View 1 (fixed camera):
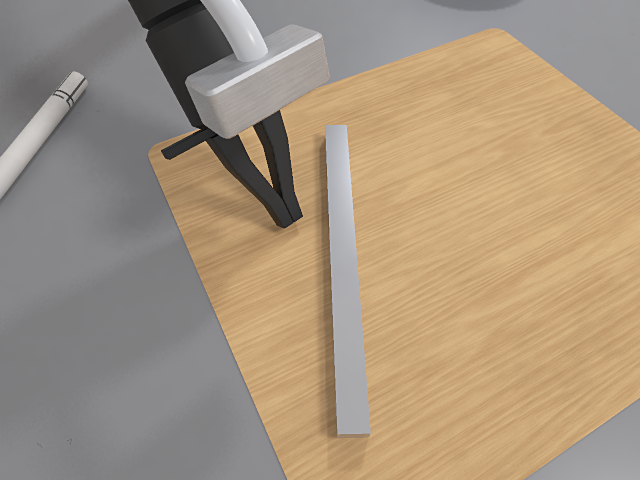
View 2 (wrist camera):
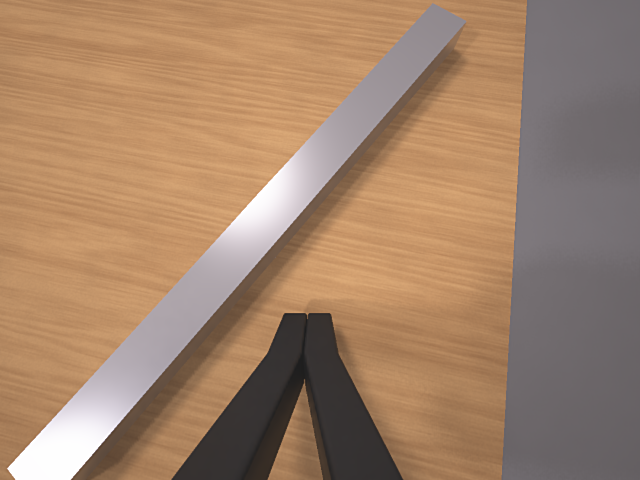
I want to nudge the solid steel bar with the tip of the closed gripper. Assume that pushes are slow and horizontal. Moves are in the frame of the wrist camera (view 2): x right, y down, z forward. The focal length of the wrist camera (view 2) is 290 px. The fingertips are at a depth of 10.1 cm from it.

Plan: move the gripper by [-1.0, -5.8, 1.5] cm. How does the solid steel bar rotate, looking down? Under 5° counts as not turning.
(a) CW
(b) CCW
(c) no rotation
c

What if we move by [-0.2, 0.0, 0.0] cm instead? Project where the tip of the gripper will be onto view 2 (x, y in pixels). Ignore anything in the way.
[302, 328]

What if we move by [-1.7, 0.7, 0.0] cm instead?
[259, 348]
